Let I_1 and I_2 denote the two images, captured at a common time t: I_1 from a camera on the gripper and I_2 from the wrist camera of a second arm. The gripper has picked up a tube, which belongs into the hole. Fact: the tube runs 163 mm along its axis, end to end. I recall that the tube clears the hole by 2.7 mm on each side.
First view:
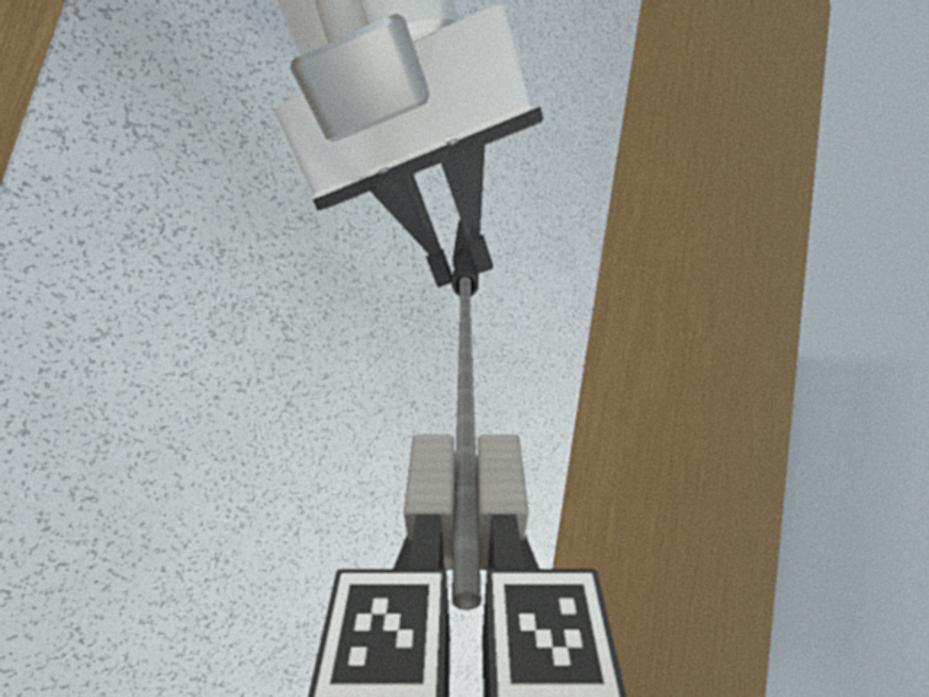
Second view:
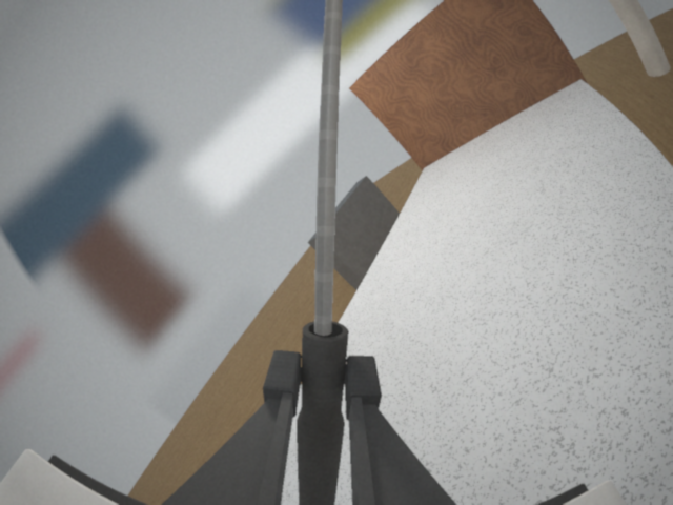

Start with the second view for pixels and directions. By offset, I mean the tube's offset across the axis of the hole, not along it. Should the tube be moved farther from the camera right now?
Yes
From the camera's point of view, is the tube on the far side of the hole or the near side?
The near side
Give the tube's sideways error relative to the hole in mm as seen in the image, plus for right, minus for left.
-1 mm
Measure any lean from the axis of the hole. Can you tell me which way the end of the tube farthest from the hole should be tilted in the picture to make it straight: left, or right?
Right
